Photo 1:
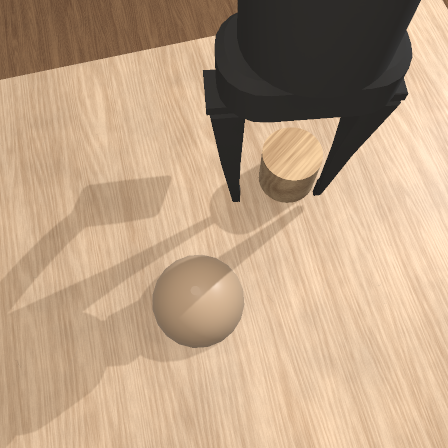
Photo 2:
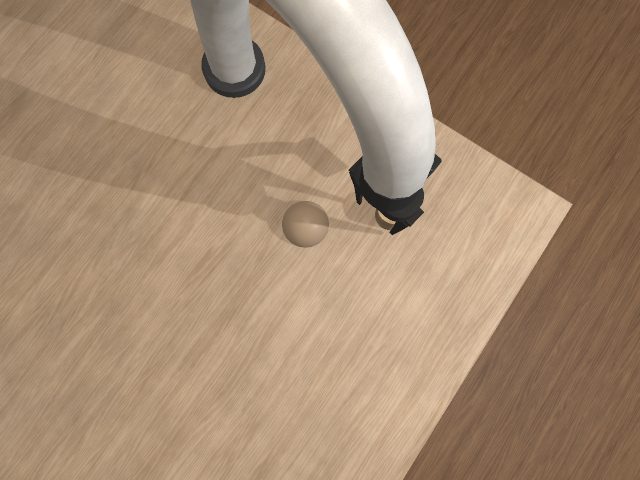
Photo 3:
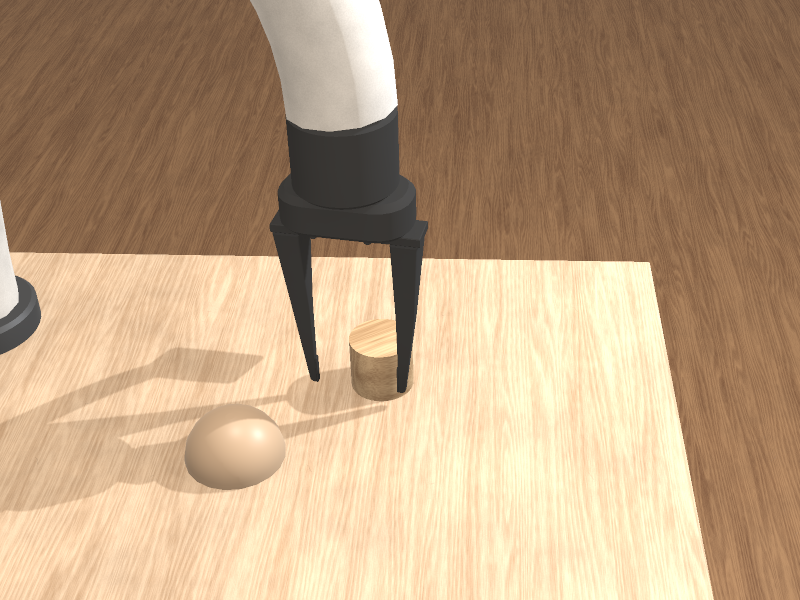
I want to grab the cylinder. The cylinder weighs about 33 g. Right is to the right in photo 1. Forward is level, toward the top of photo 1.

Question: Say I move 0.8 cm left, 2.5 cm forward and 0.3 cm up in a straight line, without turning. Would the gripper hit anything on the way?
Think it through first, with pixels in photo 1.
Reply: Path of the gripper's tip: (276, 196) to (264, 165)
Height above the table: 1.1 cm to 1.4 cm
After 0.4 cm, a finger hits the cylinder at (310, 186).
Answer: Yes.
